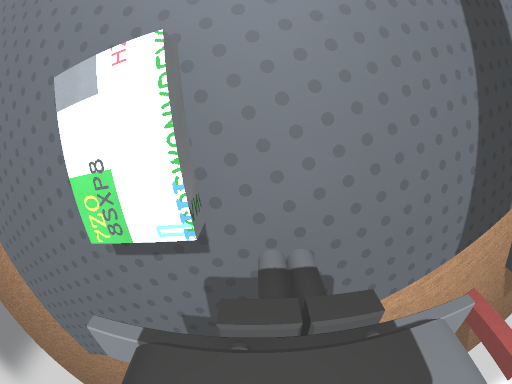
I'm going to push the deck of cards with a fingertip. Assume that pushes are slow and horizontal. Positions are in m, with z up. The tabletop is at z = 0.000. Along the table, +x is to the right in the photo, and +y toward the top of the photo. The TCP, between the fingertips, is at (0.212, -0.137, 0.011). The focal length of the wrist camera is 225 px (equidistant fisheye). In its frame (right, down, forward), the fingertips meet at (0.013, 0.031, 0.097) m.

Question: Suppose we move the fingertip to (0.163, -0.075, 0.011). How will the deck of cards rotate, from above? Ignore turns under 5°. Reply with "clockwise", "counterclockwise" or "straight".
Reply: counterclockwise
